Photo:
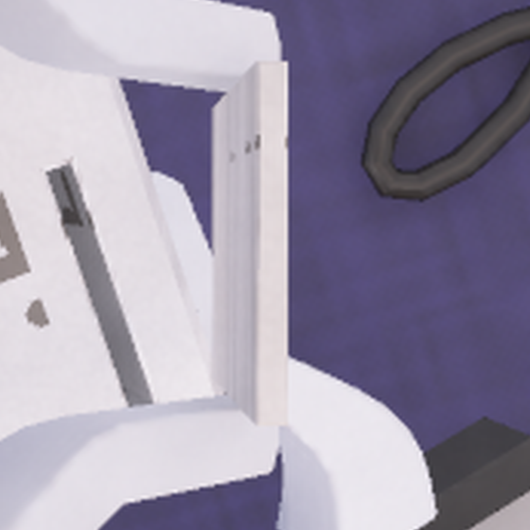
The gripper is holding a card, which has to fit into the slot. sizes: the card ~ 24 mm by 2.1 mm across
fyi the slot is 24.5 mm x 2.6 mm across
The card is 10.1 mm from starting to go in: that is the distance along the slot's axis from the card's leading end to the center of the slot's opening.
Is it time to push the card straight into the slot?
No. Tilt the card's back end 16° to the far side, pivoting on its leading end. Twist it 20° counterclockwise, as seen from its back end. Shift the card 6.5 mm toward the bottom of the picture and 7.0 mm to the near side. Then push it straight in.
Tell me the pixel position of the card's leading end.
(223, 243)
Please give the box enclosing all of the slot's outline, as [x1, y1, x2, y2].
[46, 162, 156, 414]
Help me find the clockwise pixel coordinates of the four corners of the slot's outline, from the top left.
(46, 171), (72, 162), (156, 404), (131, 414)
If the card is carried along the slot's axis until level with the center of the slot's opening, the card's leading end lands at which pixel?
(186, 238)
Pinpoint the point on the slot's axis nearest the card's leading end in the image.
(134, 300)
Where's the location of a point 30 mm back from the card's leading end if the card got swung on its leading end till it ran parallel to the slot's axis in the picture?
(380, 265)
